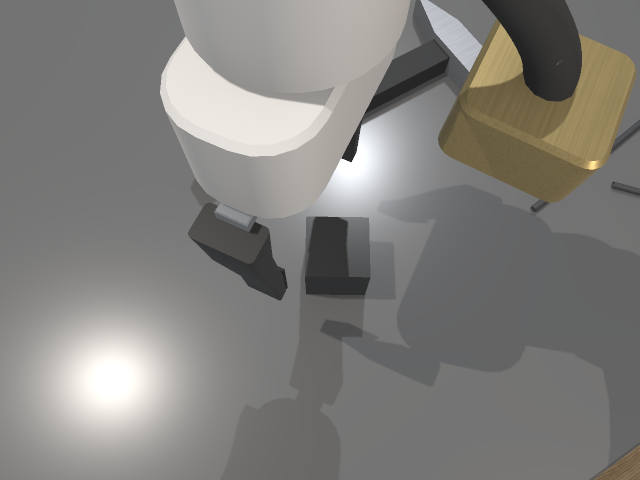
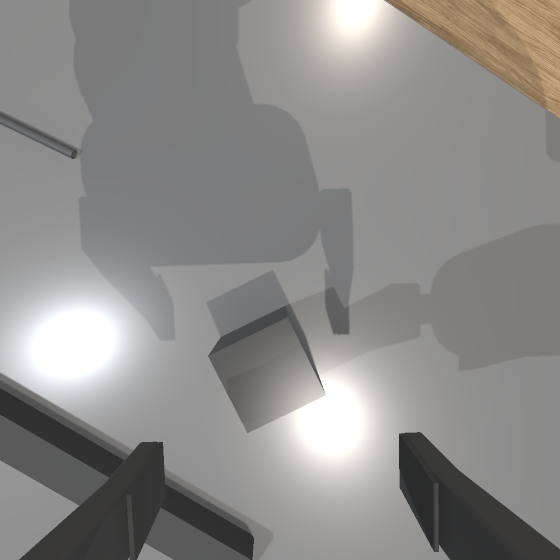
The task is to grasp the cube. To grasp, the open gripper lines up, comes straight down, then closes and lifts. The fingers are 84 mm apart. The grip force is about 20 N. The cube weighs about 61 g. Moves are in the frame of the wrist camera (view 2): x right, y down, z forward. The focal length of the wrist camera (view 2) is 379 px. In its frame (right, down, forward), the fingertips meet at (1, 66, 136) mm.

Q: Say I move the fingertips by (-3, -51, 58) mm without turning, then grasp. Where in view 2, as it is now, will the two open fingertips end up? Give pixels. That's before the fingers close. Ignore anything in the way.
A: (192, 312) and (356, 307)

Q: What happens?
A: It slips out as the fingers close.

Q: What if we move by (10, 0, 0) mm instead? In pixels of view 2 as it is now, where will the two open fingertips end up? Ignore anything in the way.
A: (191, 468) and (425, 460)
